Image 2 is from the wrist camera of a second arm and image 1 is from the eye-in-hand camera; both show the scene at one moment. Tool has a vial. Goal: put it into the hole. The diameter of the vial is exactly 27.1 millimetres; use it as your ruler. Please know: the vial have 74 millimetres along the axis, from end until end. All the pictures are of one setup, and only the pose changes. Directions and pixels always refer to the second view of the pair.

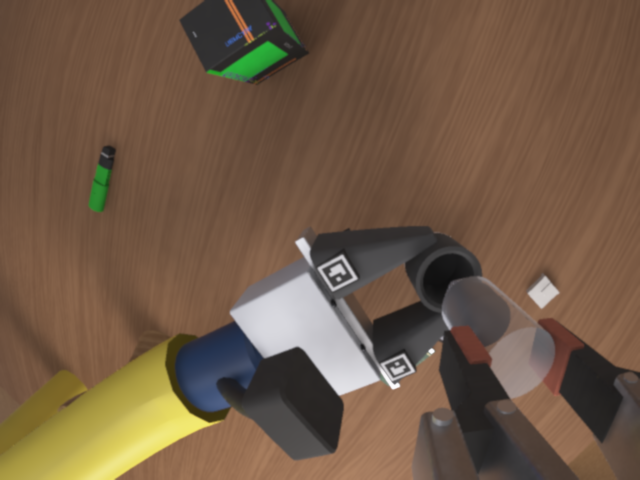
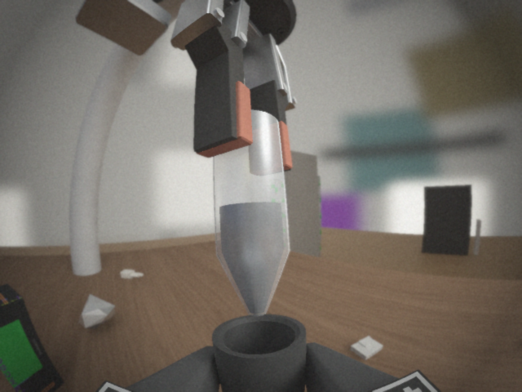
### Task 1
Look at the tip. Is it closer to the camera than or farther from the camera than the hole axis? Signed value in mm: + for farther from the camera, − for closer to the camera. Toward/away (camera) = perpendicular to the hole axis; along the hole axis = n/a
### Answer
0.0
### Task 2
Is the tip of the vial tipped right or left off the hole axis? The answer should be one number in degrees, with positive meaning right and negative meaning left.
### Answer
0
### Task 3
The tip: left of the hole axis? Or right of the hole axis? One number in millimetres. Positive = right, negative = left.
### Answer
0.0
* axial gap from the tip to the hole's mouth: 9.0 mm

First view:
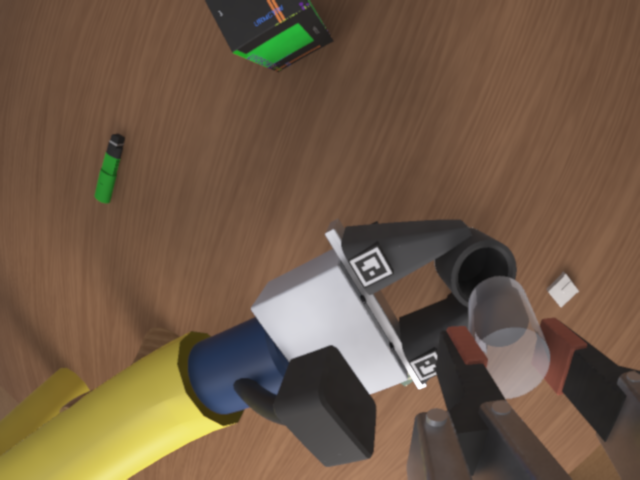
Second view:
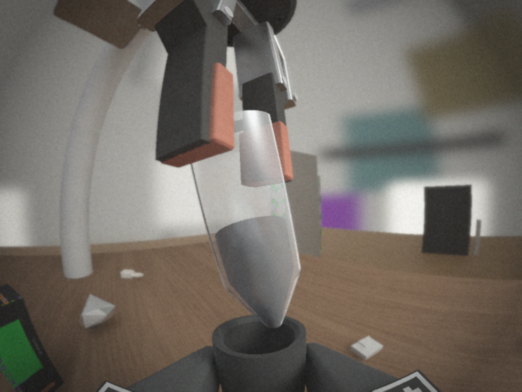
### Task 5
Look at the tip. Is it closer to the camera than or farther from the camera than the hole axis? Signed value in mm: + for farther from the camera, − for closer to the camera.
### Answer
1.2
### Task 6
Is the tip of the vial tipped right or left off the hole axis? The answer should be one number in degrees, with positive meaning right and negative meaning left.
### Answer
9
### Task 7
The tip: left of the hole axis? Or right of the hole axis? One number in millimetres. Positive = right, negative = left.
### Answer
6.2
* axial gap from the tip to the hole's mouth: 3.4 mm

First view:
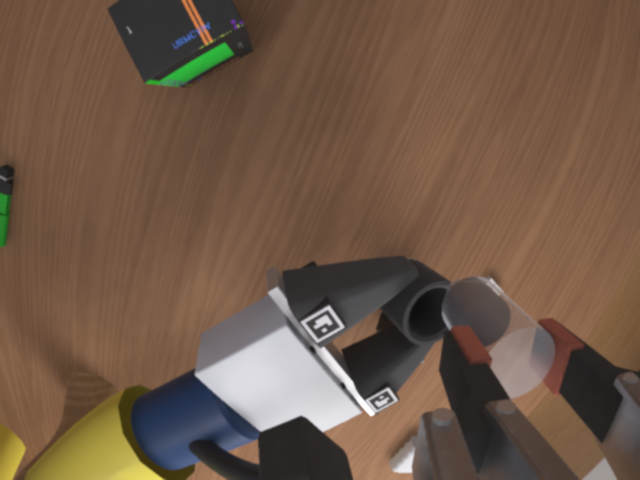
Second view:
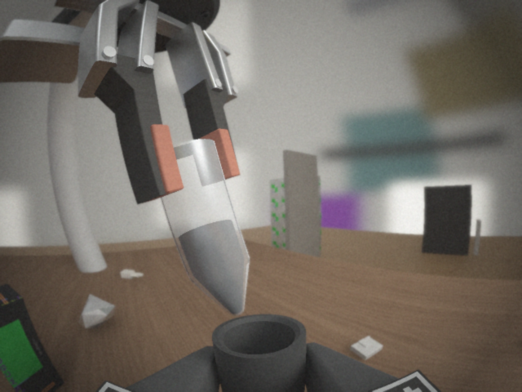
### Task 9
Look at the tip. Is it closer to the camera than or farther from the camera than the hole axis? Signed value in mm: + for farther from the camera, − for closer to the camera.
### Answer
15.6
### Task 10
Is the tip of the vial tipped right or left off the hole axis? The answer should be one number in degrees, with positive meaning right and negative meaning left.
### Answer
14
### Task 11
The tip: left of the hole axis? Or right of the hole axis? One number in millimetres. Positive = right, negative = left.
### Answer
-8.4
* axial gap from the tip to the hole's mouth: 3.6 mm

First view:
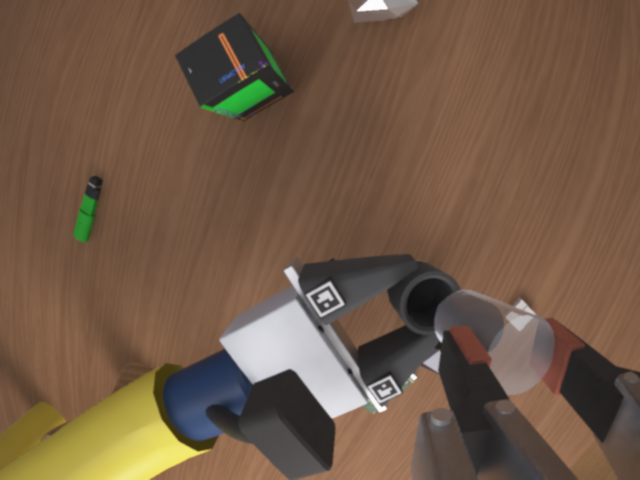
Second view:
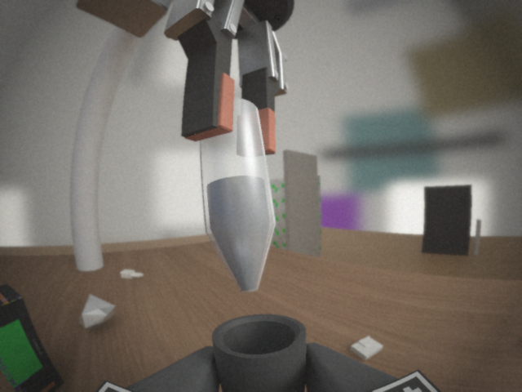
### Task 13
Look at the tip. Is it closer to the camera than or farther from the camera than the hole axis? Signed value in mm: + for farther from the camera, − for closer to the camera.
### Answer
1.8
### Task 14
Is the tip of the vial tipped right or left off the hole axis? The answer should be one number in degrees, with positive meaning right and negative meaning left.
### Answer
4
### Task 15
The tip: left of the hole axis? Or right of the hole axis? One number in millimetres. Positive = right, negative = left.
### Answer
-2.6
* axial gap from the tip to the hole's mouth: 18.3 mm

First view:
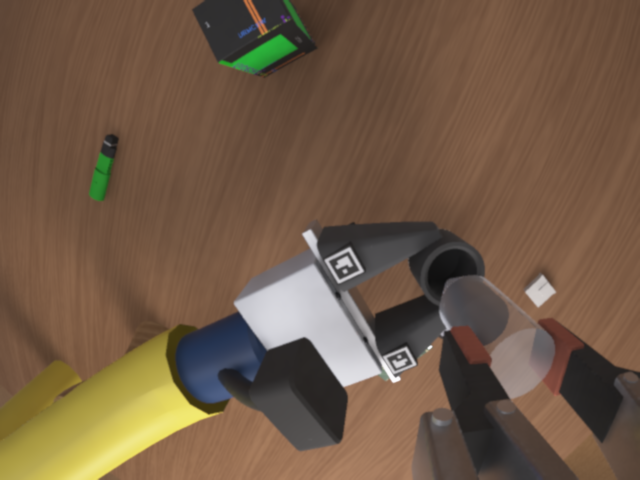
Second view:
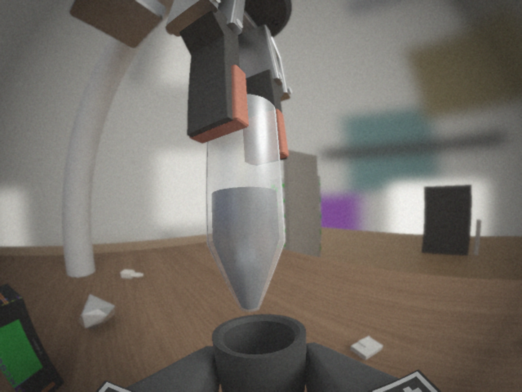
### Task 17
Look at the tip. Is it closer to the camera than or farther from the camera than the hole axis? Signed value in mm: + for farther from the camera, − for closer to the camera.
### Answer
-4.8
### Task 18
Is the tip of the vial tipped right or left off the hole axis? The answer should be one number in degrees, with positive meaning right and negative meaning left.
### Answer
-1
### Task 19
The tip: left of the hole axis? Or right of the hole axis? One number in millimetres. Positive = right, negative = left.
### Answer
-2.7
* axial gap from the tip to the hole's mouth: 13.1 mm
